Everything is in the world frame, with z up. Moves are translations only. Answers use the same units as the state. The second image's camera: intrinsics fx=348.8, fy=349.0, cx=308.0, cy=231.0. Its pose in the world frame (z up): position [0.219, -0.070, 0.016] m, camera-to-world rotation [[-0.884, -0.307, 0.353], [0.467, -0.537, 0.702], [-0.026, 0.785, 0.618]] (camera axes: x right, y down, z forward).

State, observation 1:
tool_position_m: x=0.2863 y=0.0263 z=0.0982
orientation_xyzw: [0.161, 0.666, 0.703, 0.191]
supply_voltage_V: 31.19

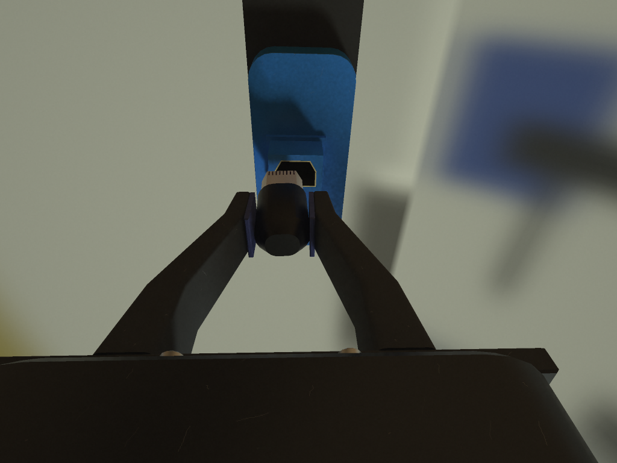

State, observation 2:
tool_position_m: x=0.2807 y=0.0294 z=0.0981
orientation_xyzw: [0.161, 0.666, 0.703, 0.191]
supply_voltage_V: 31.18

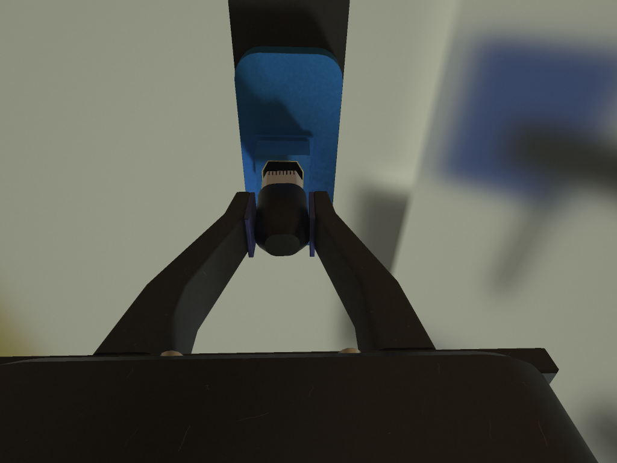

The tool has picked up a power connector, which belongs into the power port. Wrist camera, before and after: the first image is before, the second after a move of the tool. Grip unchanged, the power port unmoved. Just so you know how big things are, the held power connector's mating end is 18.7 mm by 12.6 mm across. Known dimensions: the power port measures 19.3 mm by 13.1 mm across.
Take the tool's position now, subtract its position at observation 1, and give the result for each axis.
x=-0.0056 y=0.0031 z=-0.0001

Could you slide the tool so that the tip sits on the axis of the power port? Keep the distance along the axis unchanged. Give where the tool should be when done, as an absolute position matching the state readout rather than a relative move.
x=0.2808 y=0.0294 z=0.0981

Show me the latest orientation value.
[0.161, 0.666, 0.703, 0.191]

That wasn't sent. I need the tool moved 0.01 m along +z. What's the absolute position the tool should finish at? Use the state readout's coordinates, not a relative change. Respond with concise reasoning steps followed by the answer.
Now at x=0.2807 y=0.0294 z=0.0981
Move by x=0.0000 y=0.0000 z=0.0100
x: 0.2807 + 0.0000 = 0.2807
y: 0.0294 + 0.0000 = 0.0294
z: 0.0981 + 0.0100 = 0.1081
So: x=0.2807 y=0.0294 z=0.1081
